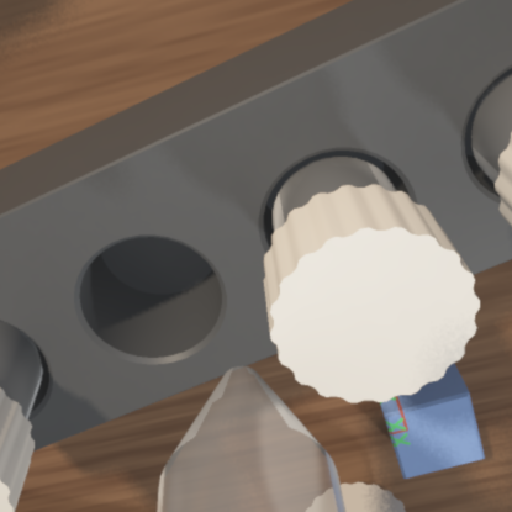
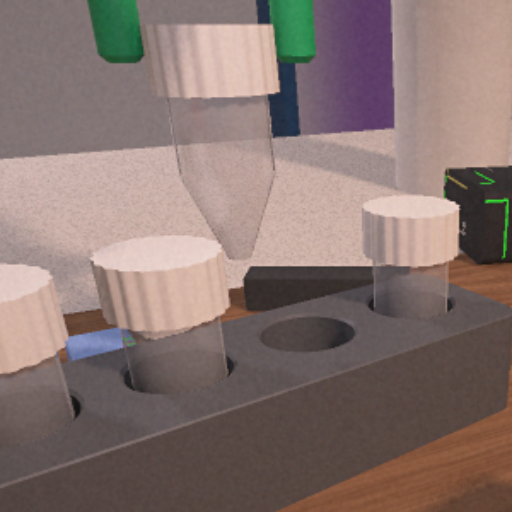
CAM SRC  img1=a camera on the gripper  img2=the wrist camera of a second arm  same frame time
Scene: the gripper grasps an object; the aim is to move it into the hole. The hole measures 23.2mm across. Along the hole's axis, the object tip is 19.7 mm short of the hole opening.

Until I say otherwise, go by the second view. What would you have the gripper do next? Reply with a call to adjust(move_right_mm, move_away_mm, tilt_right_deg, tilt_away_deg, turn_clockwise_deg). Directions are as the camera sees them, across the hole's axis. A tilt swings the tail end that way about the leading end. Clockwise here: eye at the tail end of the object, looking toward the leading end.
adjust(14.0, 0.7, 1, -1, 0)

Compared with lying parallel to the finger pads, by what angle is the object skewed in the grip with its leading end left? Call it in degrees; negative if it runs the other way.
-0.7
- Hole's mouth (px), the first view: (150, 302)
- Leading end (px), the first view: (241, 380)
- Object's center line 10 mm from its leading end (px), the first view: (245, 436)
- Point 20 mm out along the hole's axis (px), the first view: (137, 385)
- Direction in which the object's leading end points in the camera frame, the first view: [-0.03, -0.41, 0.91]
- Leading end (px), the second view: (239, 257)
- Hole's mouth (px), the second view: (307, 331)
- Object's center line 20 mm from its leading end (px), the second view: (227, 165)
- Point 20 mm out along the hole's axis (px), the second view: (301, 251)
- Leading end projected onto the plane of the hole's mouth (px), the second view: (249, 336)
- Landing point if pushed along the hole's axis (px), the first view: (236, 300)
